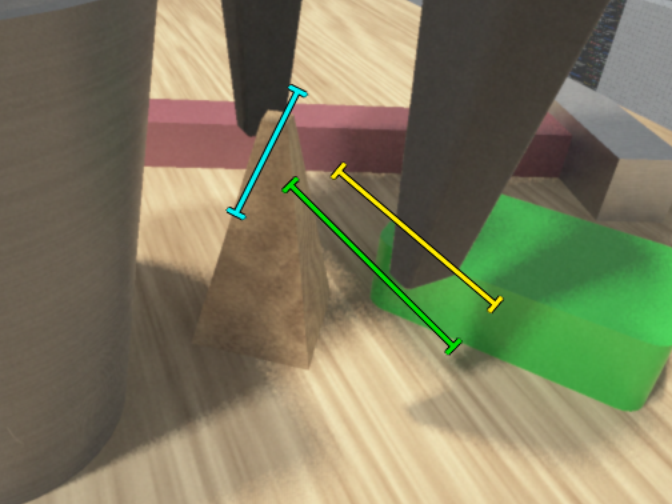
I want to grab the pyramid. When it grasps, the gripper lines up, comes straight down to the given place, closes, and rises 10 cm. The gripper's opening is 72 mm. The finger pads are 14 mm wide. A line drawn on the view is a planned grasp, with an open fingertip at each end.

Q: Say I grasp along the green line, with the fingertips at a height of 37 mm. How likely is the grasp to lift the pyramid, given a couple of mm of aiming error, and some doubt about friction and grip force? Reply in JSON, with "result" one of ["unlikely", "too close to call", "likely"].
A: {"result": "unlikely"}
